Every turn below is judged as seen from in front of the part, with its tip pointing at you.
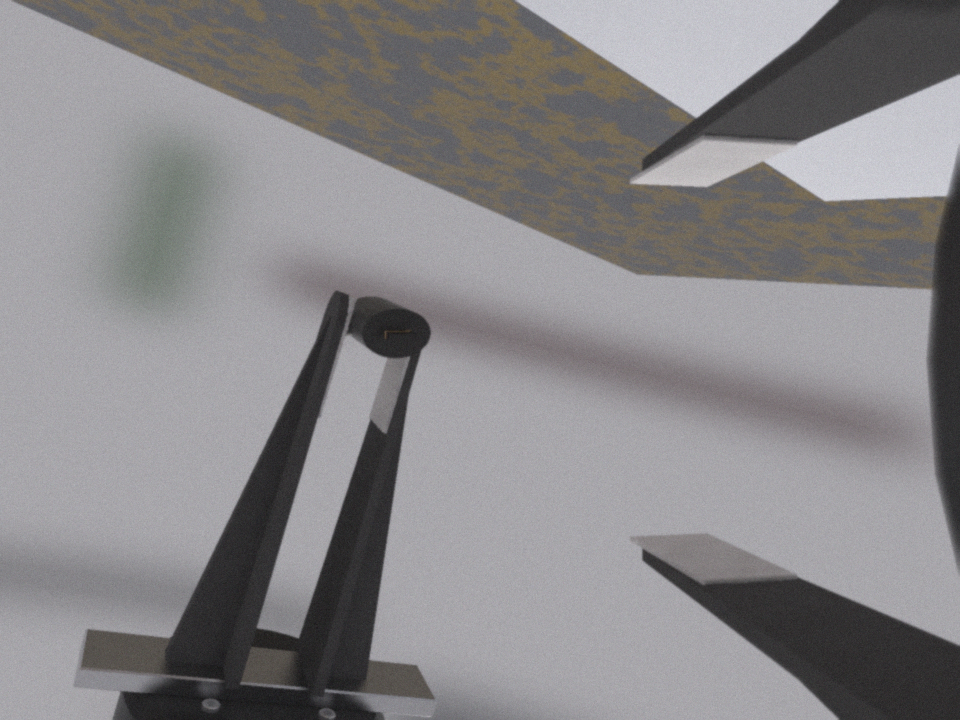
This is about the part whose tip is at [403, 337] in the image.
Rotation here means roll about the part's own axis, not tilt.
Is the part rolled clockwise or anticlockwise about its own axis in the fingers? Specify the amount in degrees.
16° anticlockwise
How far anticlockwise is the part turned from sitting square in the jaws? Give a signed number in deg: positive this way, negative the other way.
+16
